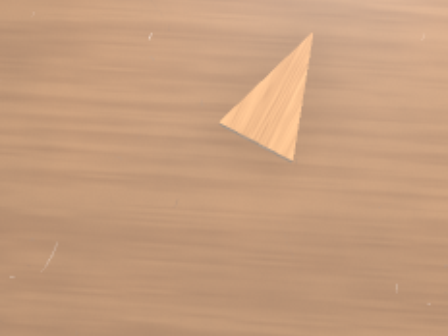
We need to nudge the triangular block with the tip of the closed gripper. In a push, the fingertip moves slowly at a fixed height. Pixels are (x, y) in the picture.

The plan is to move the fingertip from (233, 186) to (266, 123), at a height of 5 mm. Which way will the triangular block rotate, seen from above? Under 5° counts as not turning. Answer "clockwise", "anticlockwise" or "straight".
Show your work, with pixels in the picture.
In the picture, it goes mostly up.
The center of mass is at (274, 106).
The push's line passes through the center of mass.
Pushing up, through the center of mass, slides it with almost no turn.
Answer: straight
